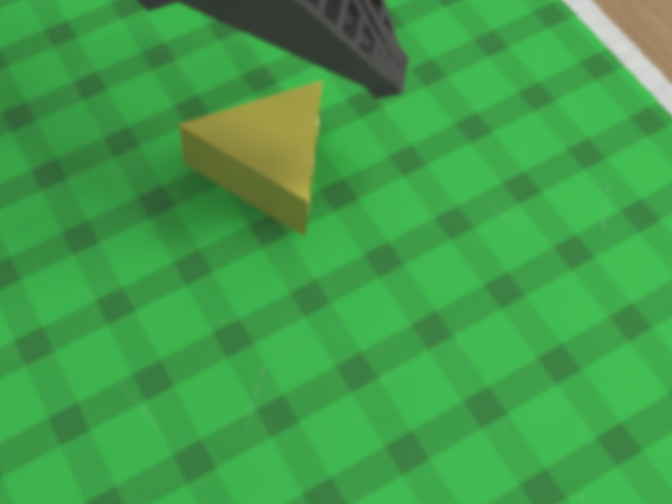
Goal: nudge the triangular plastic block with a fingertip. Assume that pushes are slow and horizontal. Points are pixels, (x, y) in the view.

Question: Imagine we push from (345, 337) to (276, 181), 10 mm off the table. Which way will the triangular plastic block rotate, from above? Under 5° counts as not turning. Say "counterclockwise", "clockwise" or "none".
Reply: counterclockwise
